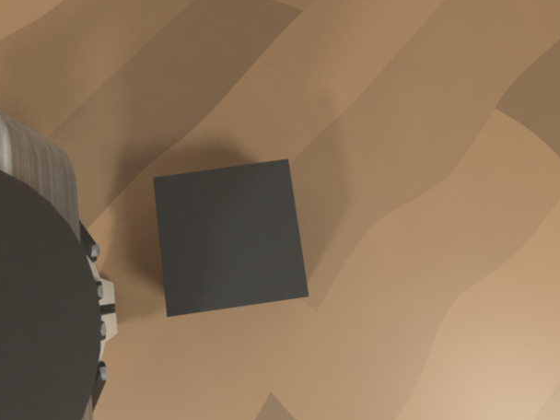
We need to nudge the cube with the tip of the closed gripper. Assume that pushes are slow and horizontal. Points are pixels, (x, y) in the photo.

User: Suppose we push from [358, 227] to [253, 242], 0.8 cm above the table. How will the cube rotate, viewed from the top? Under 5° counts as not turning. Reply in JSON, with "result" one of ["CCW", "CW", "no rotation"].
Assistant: {"result": "no rotation"}
